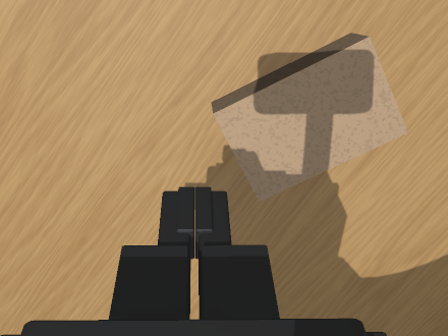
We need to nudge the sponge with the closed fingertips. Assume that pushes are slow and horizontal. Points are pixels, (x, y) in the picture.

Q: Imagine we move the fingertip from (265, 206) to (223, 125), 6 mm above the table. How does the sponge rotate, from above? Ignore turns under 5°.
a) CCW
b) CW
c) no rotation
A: b
